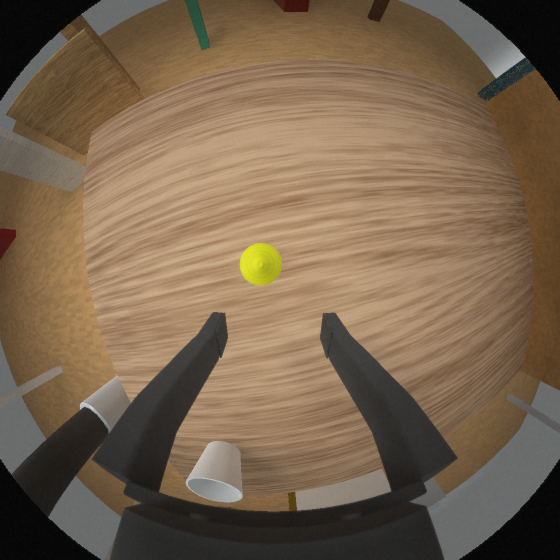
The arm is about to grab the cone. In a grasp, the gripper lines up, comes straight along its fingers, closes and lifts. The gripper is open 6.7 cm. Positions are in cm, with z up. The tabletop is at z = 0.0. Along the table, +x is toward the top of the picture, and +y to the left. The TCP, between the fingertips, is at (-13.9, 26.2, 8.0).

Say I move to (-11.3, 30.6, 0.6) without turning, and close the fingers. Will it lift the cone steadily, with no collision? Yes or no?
No

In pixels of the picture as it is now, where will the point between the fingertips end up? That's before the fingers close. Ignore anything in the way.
(231, 280)

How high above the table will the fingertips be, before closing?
0.6 cm

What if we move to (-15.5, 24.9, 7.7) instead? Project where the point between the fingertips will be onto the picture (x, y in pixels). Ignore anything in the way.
(291, 345)

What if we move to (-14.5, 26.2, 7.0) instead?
(274, 330)
